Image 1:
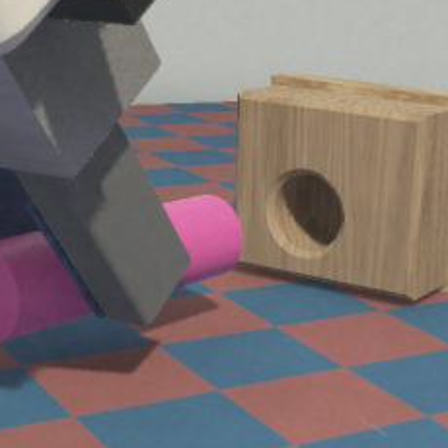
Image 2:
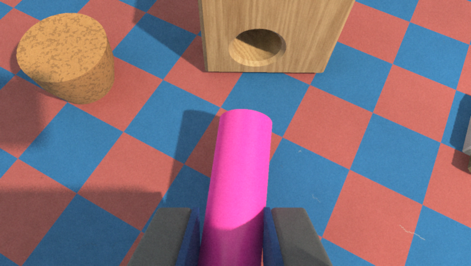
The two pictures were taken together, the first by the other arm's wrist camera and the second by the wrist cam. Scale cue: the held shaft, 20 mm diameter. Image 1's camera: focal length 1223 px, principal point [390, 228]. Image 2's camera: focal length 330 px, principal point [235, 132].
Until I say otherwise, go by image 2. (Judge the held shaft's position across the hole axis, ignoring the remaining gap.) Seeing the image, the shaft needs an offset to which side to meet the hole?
The right
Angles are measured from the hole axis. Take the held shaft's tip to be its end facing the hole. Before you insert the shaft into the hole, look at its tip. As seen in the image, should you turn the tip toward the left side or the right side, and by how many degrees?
The left side, 7 degrees
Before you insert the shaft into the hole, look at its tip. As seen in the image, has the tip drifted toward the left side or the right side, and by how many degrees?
The right side, 7 degrees
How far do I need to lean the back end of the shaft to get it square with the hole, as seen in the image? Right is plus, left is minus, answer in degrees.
7°
